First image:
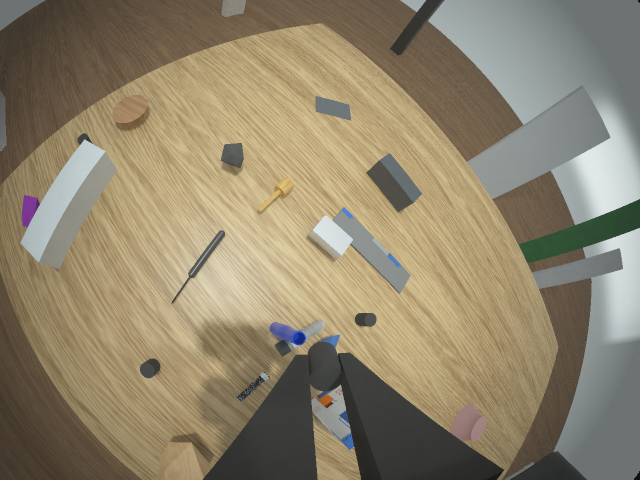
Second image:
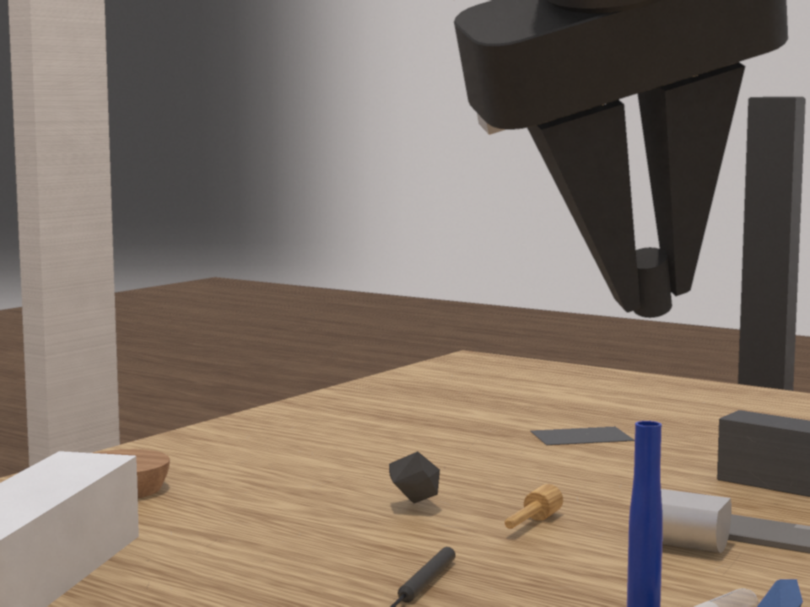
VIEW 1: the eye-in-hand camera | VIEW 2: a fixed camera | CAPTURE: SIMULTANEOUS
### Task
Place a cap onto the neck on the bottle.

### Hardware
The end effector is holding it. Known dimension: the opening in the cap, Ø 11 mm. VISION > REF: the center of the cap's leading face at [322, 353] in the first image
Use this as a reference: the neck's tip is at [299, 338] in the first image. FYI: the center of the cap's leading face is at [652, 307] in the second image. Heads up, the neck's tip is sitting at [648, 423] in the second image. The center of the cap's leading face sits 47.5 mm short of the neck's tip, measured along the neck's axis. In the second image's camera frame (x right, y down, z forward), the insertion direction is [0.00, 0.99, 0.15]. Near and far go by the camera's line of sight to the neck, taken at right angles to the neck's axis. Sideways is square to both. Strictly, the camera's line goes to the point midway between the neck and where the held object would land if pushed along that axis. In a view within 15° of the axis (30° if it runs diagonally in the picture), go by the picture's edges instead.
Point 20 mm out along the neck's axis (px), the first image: [307, 341]
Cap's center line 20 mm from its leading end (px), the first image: [325, 375]
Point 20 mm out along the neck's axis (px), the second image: [649, 374]
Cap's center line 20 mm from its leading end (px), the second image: [647, 264]
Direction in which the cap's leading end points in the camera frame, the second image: [0.19, 0.83, 0.53]
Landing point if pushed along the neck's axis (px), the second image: [649, 425]
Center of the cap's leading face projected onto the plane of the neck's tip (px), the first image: [297, 342]
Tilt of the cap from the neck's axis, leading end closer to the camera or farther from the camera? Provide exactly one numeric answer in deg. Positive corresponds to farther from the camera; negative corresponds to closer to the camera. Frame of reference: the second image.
25
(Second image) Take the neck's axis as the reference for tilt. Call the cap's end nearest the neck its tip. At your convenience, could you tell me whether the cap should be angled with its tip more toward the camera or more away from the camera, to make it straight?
Toward
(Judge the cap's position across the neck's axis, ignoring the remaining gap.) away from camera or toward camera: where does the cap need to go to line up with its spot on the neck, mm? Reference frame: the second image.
away from camera, 3 mm
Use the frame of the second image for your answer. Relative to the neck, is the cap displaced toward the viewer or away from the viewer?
Toward the viewer
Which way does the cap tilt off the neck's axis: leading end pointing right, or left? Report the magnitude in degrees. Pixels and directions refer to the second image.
Right, 6 degrees
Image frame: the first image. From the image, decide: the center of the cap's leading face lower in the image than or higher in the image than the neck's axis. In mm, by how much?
Lower, 3 mm
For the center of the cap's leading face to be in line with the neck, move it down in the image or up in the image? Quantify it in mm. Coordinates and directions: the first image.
Up, 3 mm
